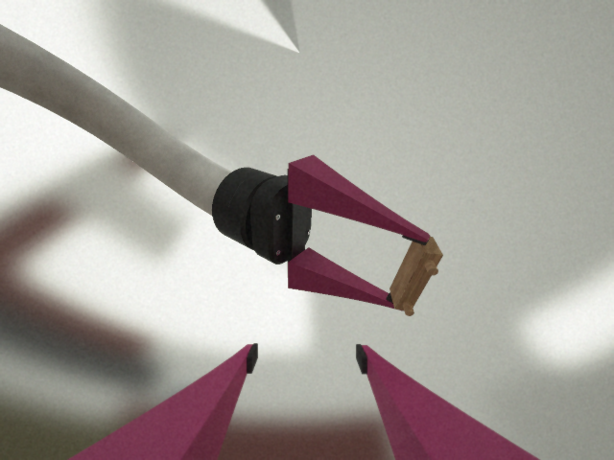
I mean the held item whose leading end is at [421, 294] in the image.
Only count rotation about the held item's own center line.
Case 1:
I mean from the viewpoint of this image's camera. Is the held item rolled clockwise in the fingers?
Yes
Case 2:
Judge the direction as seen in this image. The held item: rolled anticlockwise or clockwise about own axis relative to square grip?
Clockwise
